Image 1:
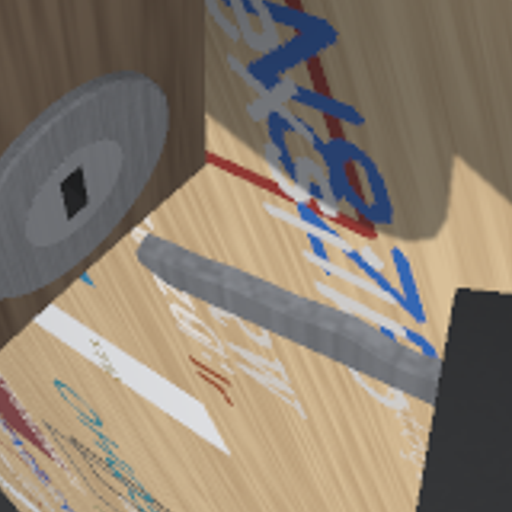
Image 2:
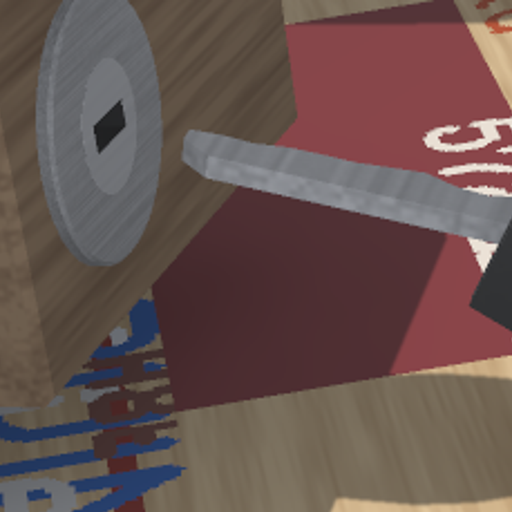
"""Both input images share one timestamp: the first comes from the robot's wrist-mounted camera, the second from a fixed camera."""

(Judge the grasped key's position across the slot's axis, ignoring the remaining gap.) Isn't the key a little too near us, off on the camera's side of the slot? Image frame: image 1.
No

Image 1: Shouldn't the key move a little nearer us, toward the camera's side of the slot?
Yes

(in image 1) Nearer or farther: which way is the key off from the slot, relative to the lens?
Farther

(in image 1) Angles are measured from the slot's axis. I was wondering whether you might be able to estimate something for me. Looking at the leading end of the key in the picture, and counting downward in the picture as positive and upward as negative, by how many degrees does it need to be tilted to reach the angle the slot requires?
-15.7°
